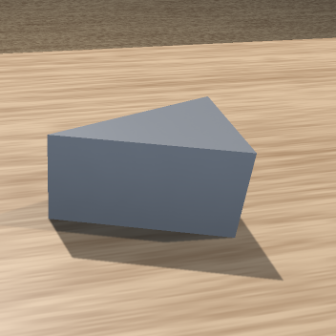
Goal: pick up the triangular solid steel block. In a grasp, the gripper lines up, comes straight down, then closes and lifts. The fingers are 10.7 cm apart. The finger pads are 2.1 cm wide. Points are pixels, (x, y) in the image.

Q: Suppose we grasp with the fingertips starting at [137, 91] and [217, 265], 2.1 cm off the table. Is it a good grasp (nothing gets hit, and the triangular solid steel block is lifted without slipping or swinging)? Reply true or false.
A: true
